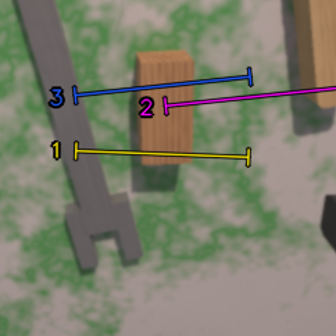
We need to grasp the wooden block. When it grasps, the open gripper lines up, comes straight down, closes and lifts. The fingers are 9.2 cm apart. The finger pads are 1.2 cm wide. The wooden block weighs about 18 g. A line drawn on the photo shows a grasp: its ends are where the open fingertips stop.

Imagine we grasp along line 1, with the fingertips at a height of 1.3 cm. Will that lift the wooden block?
Yes
